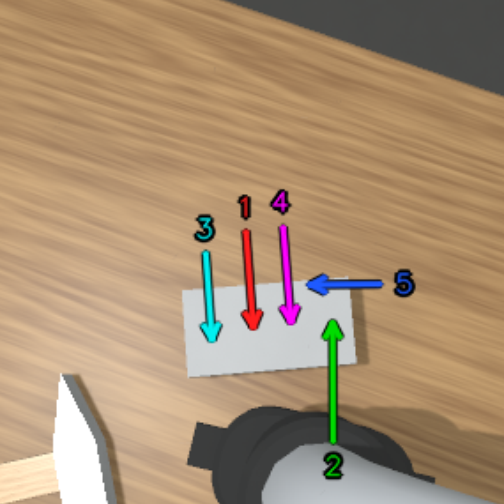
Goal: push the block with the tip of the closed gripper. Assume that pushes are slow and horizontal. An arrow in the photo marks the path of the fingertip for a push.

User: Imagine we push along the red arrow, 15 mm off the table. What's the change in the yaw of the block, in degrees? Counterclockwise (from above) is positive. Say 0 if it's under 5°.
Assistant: 14
